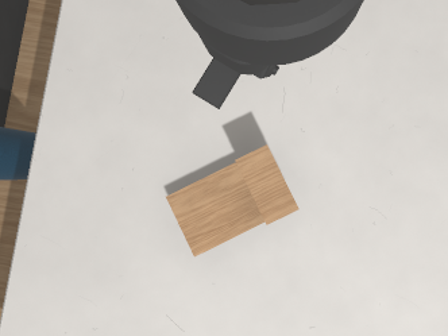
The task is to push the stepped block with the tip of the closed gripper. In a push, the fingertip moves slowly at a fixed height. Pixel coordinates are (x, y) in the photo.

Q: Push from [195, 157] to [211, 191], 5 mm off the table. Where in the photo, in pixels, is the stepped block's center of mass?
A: [246, 194]

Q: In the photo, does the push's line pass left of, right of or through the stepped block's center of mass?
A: Left of it

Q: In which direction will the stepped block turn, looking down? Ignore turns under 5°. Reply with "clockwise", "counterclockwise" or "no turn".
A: counterclockwise
